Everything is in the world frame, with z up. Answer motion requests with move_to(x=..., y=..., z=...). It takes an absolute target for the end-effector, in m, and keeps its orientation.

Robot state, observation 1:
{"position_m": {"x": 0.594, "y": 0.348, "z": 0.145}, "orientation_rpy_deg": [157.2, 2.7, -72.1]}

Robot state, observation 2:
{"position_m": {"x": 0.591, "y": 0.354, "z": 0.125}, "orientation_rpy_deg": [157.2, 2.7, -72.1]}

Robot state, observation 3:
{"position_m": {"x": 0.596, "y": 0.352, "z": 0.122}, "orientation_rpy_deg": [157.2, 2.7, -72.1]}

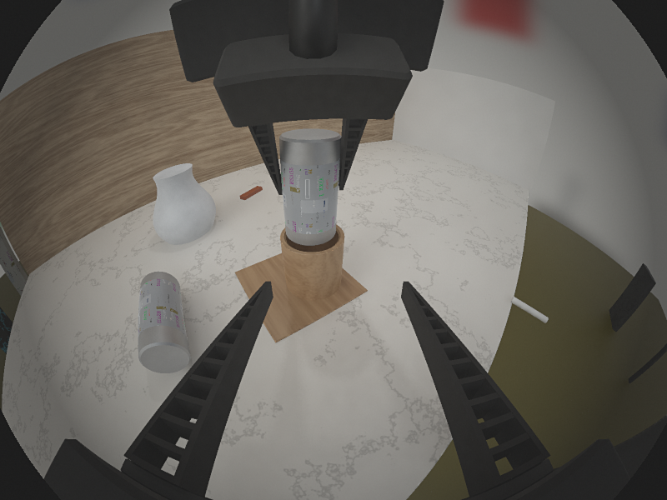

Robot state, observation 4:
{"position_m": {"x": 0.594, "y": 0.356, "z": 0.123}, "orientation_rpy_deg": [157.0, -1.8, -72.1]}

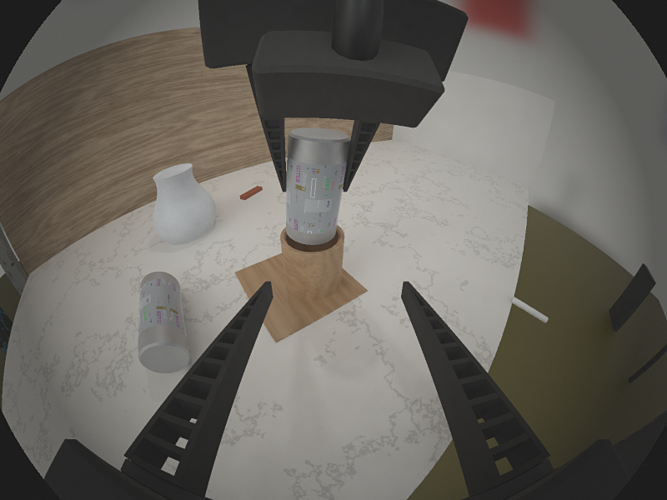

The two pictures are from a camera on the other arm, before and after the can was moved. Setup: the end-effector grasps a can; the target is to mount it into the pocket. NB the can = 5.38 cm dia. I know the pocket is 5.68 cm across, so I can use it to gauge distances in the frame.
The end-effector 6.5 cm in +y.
move_to(x=0.594, y=0.421, z=0.123)
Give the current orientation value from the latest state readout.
[157.0, -1.8, -72.1]
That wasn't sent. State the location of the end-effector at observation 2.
{"x": 0.591, "y": 0.354, "z": 0.125}
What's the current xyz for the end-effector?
{"x": 0.594, "y": 0.356, "z": 0.123}
